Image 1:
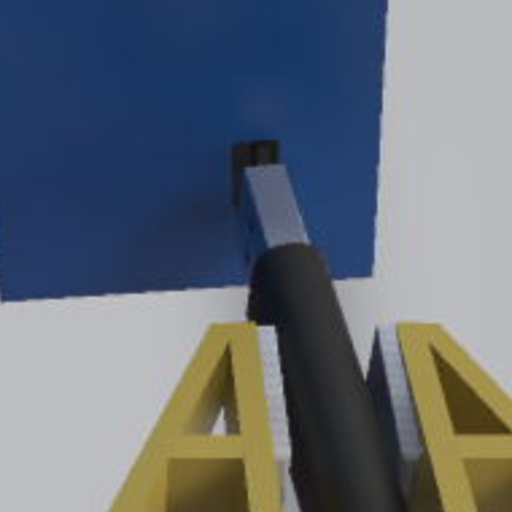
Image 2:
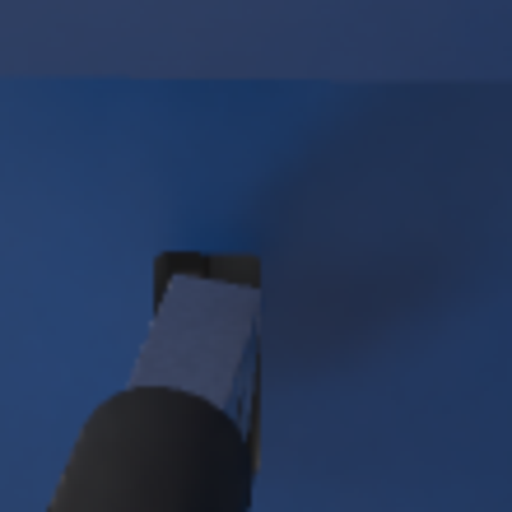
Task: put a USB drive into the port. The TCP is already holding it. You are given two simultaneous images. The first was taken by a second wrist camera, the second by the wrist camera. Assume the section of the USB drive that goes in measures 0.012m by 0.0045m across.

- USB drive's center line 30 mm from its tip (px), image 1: (325, 422)

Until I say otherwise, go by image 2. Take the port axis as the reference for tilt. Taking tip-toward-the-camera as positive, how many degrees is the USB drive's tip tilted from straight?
-8 degrees

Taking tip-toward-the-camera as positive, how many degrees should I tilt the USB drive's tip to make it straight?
8 degrees
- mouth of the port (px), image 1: (256, 185)

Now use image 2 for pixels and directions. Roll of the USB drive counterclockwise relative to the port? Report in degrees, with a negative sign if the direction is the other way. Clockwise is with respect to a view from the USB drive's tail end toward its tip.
-5

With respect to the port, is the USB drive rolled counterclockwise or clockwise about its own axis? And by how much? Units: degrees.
clockwise, 5°
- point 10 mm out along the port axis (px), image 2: (199, 507)
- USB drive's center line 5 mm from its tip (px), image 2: (186, 452)
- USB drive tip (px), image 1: (257, 201)
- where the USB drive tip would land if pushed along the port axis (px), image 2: (206, 364)
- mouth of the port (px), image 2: (206, 367)

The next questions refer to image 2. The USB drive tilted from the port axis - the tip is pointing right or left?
right

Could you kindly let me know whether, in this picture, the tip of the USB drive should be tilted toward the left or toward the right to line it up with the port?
The tip should be tilted toward the left.
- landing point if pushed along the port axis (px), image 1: (256, 186)
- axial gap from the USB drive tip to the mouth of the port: 3 mm
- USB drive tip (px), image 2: (204, 397)
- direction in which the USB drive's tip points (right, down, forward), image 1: [-0.15, -0.76, 0.63]
